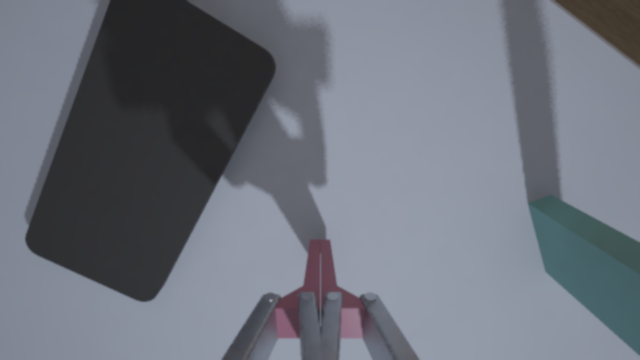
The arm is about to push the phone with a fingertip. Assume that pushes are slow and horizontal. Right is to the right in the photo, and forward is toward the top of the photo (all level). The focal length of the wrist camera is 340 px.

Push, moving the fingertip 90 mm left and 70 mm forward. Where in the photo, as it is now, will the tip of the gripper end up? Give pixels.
[133, 121]

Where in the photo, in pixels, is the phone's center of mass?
[144, 159]

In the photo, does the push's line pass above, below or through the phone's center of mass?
Above it

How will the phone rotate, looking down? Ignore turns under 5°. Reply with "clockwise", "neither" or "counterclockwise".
counterclockwise

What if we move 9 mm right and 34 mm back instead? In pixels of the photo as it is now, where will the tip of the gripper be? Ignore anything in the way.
[336, 304]

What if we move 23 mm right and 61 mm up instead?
[381, 336]

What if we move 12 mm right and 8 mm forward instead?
[342, 238]
